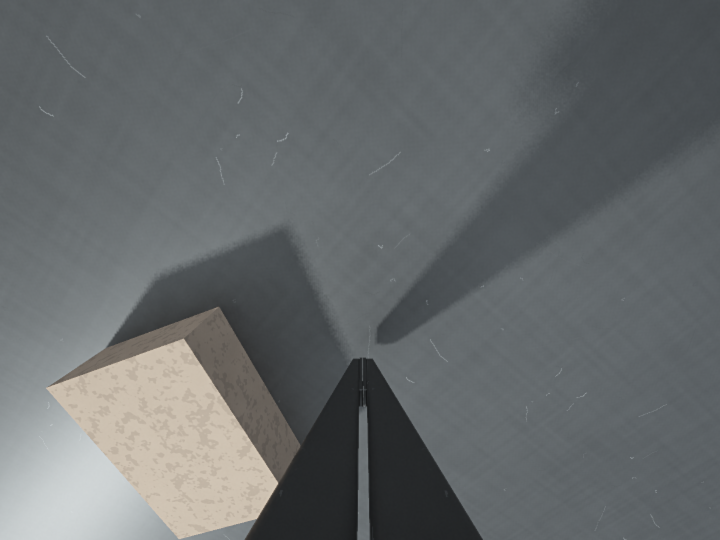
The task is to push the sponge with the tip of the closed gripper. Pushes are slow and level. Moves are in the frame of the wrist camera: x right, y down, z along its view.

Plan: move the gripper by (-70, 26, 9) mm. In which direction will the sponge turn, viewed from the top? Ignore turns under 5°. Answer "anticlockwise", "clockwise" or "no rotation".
no rotation
